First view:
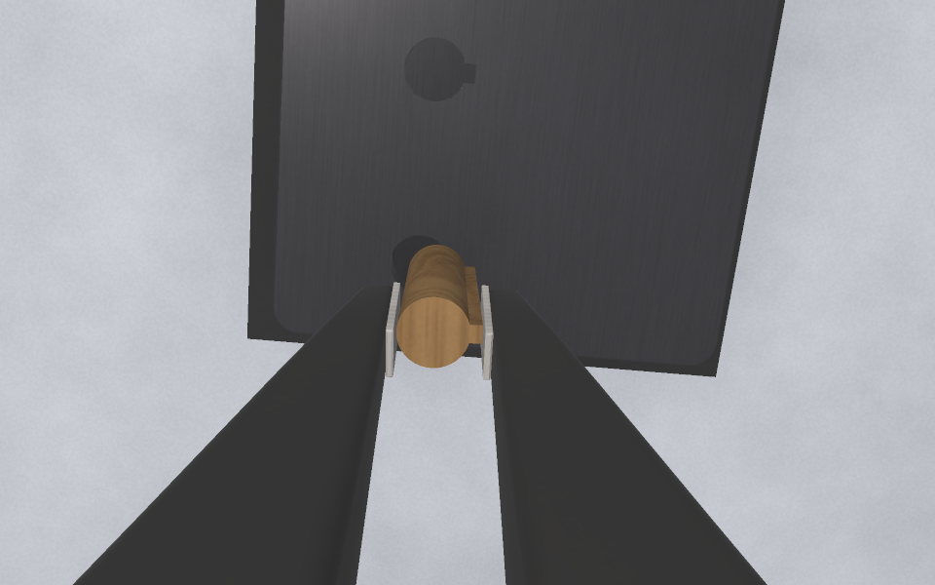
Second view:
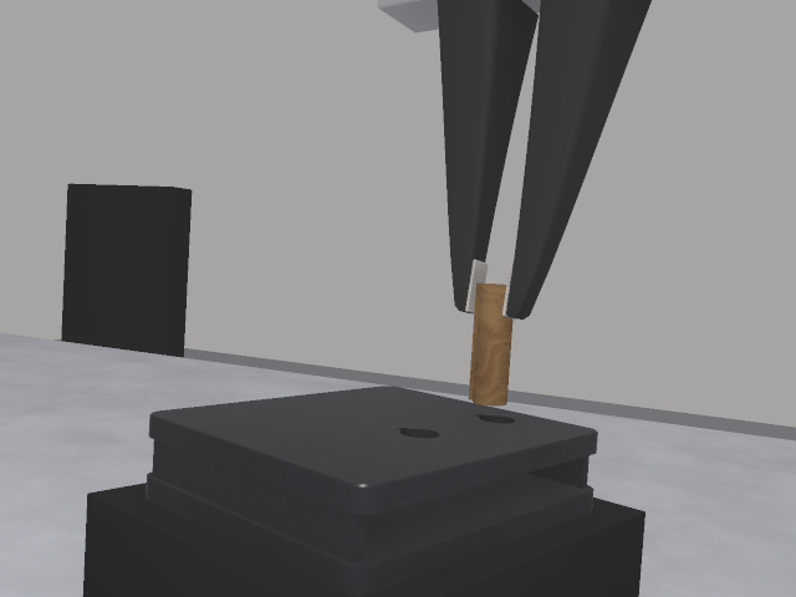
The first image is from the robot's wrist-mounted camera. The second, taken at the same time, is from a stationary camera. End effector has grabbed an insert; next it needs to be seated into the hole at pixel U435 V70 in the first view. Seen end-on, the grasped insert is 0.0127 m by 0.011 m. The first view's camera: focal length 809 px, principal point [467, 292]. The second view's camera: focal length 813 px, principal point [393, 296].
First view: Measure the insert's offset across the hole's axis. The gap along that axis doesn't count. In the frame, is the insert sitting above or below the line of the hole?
Below

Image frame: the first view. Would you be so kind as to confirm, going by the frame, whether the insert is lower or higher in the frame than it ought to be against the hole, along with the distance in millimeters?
Lower, 37.6 mm

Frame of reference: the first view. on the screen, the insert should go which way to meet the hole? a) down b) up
b

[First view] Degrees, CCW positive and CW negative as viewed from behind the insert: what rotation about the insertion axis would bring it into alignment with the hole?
-3°

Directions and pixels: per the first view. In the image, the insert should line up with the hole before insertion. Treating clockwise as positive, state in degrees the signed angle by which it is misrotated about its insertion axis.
-3°
